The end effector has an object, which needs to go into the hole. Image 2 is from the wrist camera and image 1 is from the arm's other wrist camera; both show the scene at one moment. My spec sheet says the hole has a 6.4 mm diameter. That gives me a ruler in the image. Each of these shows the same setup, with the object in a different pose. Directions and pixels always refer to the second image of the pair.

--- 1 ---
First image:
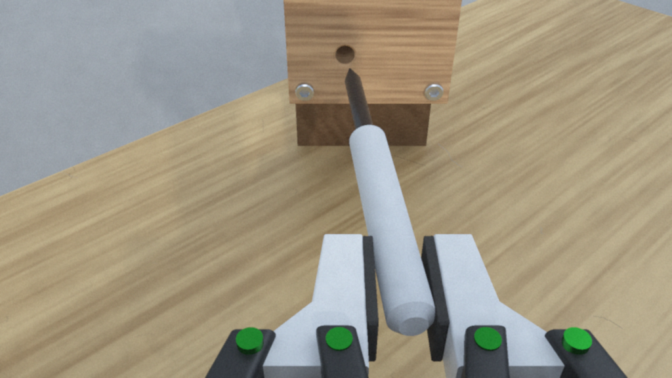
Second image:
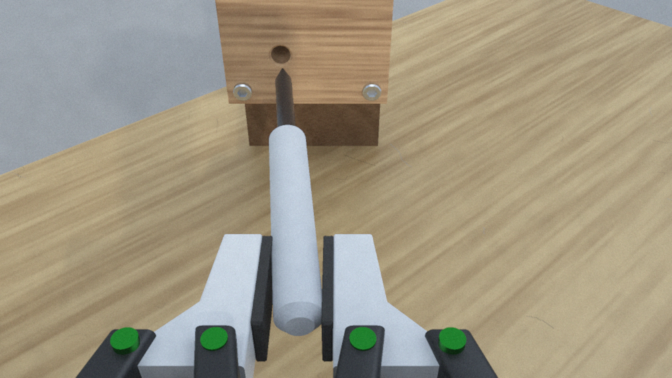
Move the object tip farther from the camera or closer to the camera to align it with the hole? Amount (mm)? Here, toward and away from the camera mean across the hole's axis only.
farther, 0.7 mm
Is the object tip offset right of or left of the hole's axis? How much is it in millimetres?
right, 1.3 mm
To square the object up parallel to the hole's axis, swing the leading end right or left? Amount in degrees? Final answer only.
right, 6°
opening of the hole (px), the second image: (280, 55)
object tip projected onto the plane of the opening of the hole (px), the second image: (284, 54)

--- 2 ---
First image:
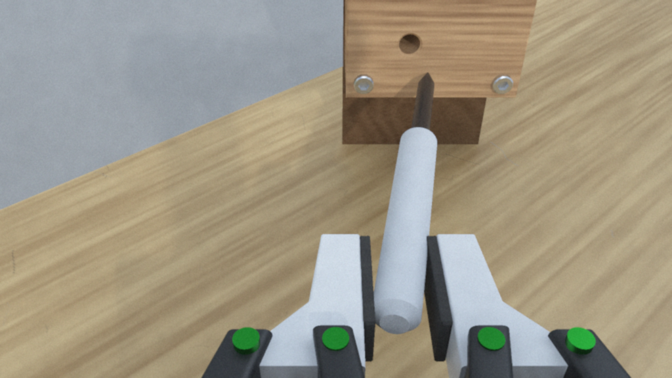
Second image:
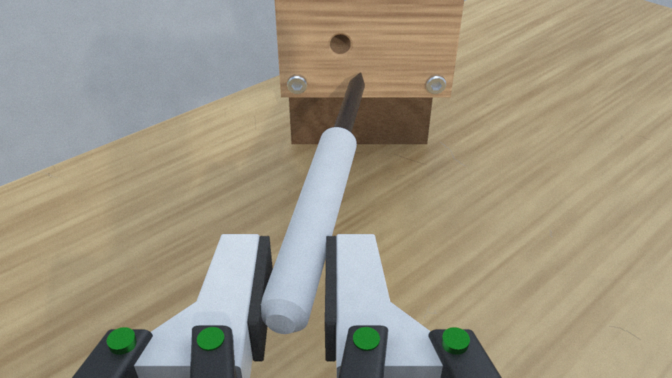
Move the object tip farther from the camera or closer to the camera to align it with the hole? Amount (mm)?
closer, 9.7 mm
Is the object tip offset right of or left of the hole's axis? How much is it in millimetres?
right, 5.8 mm
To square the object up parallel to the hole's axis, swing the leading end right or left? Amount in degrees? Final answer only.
left, 10°
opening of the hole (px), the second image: (340, 45)
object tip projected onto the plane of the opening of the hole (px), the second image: (360, 73)

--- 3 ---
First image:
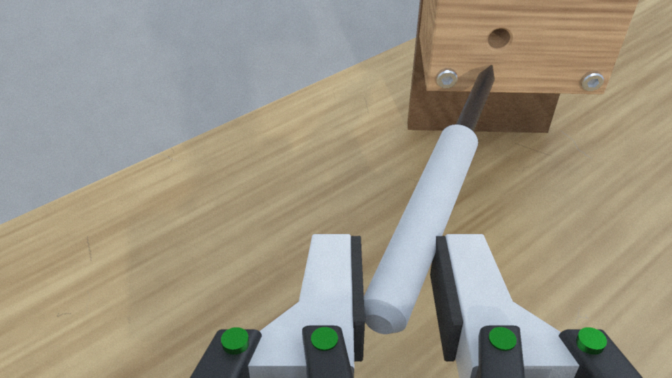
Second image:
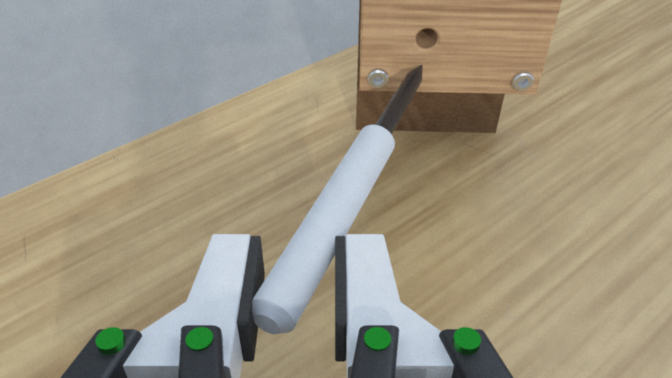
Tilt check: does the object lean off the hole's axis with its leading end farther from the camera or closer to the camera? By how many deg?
farther, 5°
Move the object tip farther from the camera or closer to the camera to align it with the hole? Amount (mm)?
closer, 8.2 mm
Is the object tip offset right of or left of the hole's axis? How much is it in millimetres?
left, 2.6 mm
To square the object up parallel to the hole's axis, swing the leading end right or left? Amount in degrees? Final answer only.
left, 20°
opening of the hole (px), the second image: (426, 39)
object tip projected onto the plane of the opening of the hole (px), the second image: (421, 65)

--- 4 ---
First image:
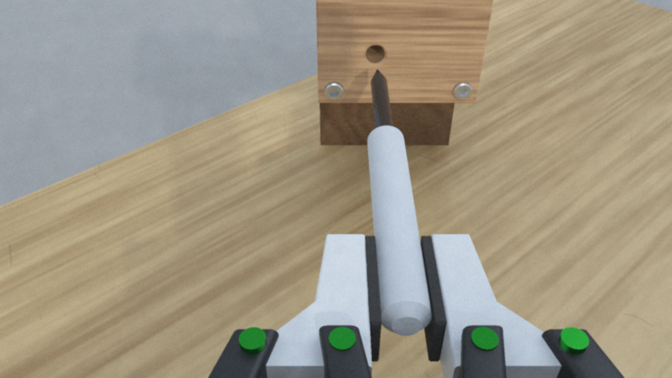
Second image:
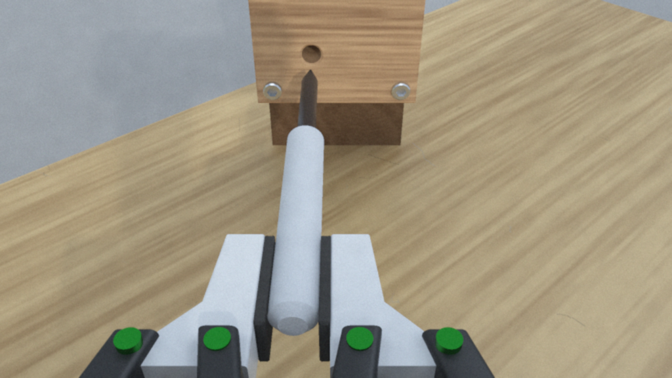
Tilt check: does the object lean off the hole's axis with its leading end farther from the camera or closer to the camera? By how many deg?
0°
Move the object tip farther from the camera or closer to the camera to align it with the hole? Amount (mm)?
farther, 0.1 mm
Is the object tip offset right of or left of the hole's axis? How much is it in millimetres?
right, 0.1 mm
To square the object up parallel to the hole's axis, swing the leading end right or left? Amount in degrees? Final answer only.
0°
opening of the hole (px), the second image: (311, 55)
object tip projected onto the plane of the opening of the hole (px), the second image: (311, 54)

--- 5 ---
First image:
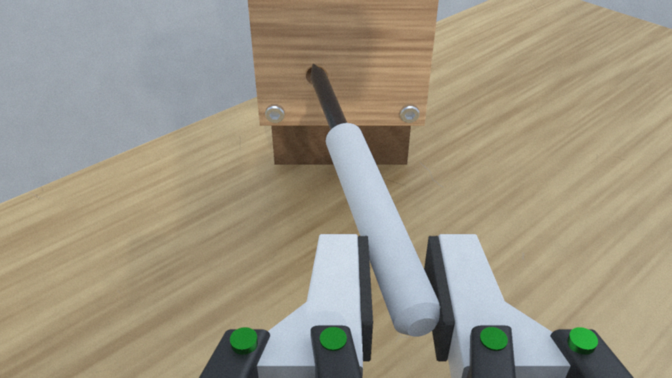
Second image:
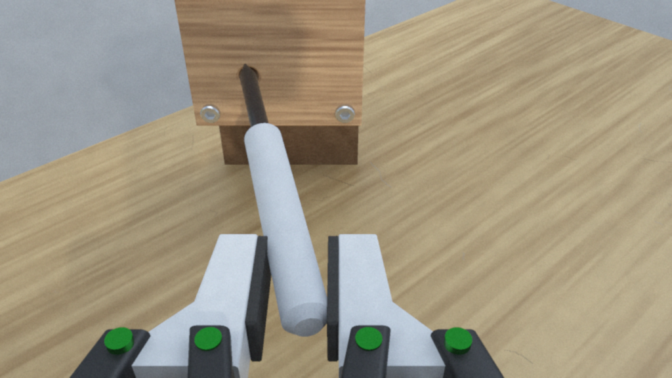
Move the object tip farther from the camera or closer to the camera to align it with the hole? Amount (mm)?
farther, 4.0 mm
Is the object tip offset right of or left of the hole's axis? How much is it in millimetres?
left, 1.9 mm
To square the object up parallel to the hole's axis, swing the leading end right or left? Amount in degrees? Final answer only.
right, 14°
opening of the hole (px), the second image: (248, 76)
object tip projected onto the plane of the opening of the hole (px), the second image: (245, 64)

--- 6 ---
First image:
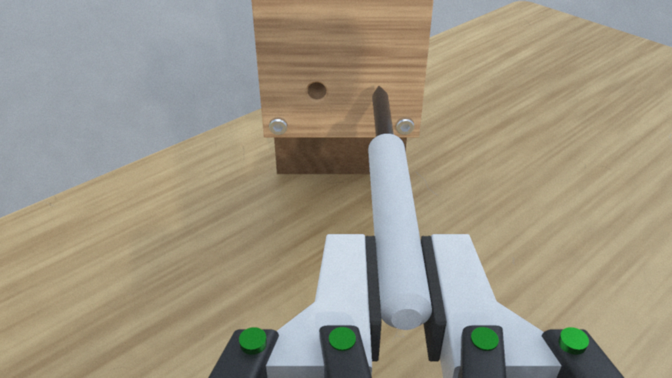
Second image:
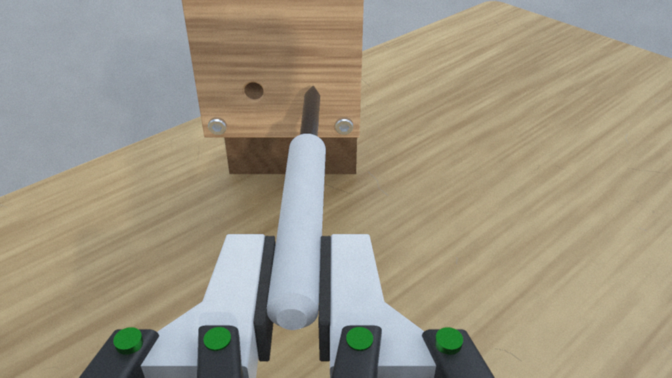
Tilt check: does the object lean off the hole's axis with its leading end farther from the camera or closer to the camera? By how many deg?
farther, 3°
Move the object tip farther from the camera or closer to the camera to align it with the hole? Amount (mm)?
farther, 8.5 mm
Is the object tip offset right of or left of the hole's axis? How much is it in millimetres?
right, 18.8 mm
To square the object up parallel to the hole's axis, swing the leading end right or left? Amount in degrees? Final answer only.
left, 1°
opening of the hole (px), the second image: (253, 91)
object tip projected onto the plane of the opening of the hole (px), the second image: (313, 78)
